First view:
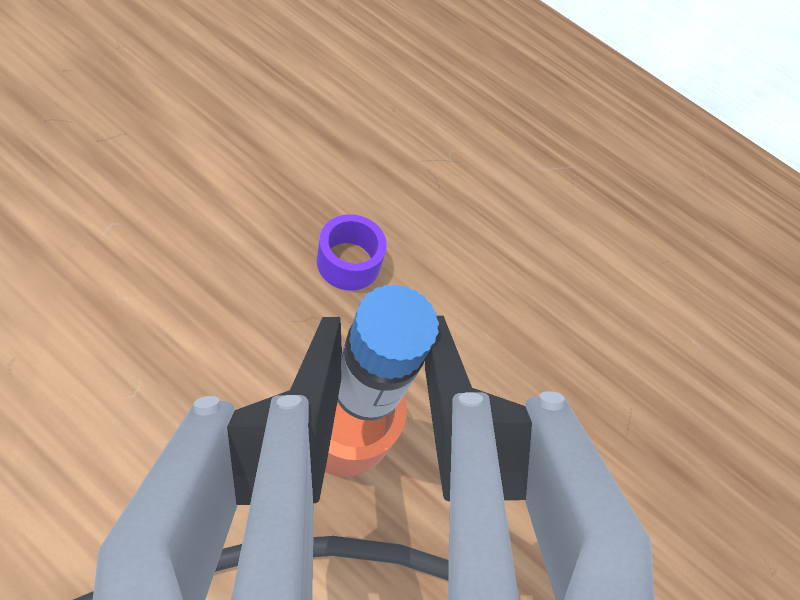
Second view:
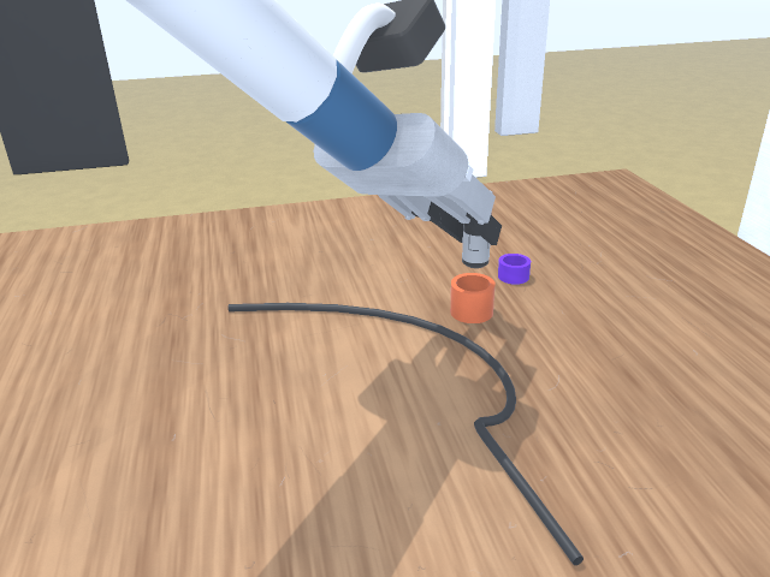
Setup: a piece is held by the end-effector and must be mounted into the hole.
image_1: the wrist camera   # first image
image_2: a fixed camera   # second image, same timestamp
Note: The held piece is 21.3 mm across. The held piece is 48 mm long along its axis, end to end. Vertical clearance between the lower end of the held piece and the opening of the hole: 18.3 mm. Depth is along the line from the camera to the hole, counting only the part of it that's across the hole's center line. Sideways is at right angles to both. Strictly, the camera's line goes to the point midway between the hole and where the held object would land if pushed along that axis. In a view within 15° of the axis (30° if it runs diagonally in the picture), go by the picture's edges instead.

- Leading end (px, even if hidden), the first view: (367,388)
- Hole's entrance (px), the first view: (355,406)
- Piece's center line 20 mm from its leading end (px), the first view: (377,365)
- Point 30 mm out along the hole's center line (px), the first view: (368,375)
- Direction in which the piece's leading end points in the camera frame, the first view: [-0.20, 0.47, 0.86]
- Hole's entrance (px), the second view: (473,283)
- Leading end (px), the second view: (475,263)
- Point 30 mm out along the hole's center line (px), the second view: (474,249)
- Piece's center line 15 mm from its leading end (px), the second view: (476,246)
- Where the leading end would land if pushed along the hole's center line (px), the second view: (474,283)
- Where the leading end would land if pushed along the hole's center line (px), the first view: (359,406)
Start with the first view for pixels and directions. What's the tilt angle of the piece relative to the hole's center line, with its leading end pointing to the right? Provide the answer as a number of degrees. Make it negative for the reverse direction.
0
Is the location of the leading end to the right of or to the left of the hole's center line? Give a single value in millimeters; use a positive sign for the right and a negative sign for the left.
1
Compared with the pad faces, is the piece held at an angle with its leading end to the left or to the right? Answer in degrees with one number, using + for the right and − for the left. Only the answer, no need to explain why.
-11
